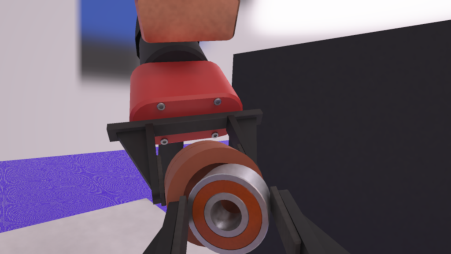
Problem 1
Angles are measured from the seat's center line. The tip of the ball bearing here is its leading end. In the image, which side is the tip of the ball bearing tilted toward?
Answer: Right
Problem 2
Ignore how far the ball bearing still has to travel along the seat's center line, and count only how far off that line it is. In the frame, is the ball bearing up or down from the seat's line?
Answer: It's up from the line in the frame.
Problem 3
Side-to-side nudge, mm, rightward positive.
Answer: -4.1 mm
